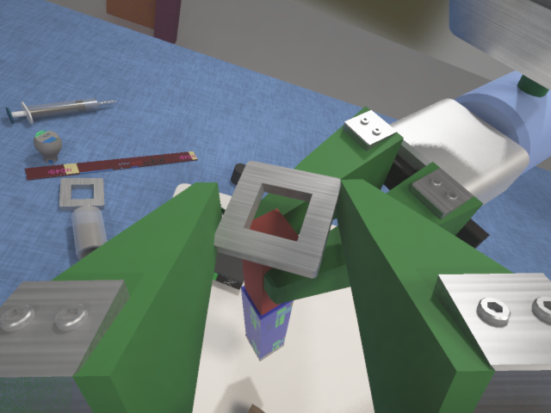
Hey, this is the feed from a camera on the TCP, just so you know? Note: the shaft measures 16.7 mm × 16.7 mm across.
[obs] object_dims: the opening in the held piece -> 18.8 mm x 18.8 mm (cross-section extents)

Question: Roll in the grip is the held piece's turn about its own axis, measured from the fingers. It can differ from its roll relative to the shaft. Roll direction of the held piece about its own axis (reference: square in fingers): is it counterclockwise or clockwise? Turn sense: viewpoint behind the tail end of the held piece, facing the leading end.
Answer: clockwise
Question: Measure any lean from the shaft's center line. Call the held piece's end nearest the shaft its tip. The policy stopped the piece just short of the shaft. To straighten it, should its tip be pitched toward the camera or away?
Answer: Its tip should be pitched toward the camera.
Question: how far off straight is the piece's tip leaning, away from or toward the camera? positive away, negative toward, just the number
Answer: +6°
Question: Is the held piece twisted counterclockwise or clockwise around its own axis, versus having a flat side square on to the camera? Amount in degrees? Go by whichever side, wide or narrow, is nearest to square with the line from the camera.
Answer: clockwise, 28 degrees
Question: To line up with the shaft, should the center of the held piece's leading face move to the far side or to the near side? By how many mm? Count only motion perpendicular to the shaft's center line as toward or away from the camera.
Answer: near side, 2 mm
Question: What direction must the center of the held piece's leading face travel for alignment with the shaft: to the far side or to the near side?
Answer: near side
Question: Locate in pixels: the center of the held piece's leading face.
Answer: [280, 219]
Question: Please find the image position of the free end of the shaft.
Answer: [270, 233]
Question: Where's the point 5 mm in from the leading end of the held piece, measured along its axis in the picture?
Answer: [278, 212]
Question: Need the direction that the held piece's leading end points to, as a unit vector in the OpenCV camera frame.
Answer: [0.11, 0.50, 0.86]
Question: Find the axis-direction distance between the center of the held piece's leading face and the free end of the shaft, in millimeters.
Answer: 7 mm
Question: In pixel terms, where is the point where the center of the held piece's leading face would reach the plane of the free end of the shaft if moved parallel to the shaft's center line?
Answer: [279, 229]
